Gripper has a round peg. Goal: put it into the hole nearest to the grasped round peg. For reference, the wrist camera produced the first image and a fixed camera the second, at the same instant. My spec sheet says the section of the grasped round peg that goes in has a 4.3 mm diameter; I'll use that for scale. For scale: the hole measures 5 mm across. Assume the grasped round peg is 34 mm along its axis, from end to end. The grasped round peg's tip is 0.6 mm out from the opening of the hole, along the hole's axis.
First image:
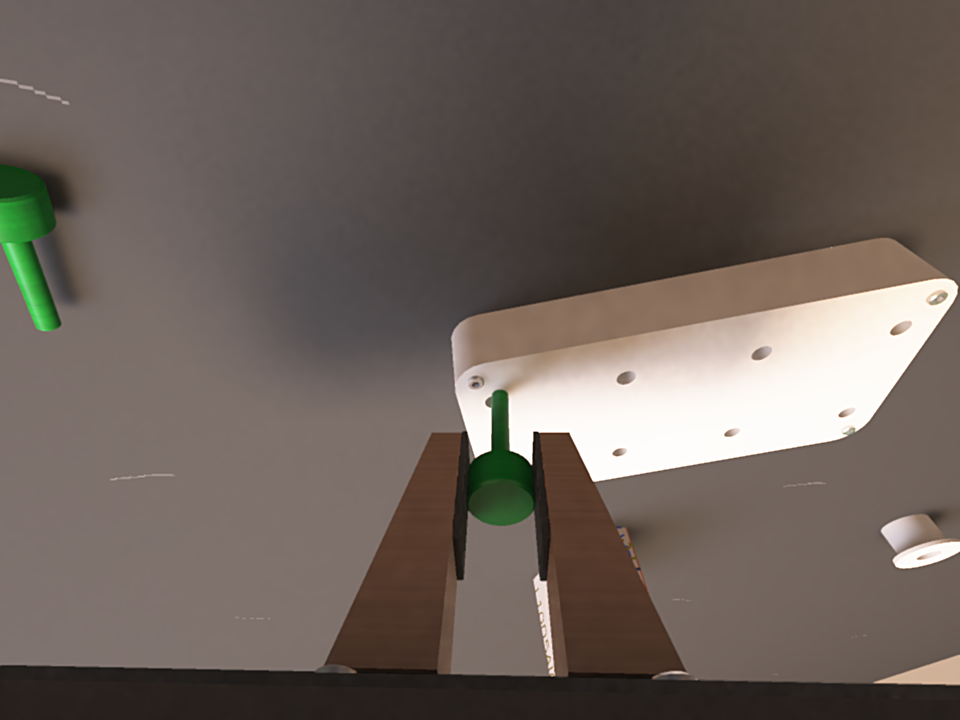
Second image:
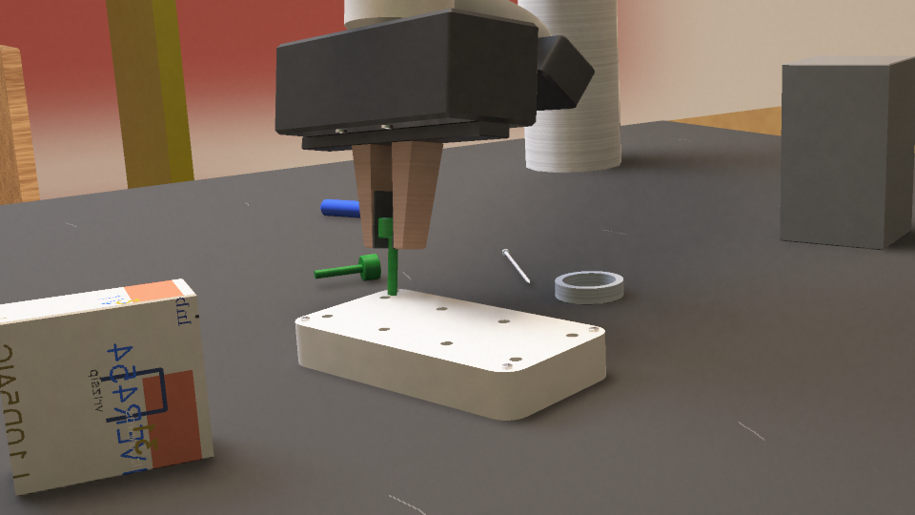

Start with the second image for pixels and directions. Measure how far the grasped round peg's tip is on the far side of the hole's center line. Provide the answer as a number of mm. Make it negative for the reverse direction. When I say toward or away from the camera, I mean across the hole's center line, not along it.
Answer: 0.6
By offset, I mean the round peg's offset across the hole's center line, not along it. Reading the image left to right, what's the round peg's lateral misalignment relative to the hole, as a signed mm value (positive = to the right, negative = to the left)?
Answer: +3.1 mm
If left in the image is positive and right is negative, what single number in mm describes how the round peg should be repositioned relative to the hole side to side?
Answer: +3.1 mm
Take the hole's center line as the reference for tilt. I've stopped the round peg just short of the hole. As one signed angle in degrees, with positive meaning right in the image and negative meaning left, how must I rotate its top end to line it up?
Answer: -5°
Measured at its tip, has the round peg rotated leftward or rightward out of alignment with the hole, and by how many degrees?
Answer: Leftward, 5°
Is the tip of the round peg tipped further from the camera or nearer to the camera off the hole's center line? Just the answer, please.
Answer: nearer
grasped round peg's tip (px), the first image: (500, 396)
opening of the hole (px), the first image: (494, 402)
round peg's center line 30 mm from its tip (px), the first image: (500, 490)
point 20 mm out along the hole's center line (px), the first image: (505, 469)
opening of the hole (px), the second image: (385, 297)
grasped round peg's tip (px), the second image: (392, 295)
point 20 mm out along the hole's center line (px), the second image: (382, 252)
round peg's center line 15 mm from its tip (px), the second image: (392, 260)
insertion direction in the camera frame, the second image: [0.05, 0.97, 0.23]
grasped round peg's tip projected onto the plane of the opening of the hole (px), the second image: (392, 296)
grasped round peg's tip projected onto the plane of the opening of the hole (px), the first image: (499, 394)
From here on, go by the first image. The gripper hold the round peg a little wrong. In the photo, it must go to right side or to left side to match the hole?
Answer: Left side
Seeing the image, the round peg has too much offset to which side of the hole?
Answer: The right
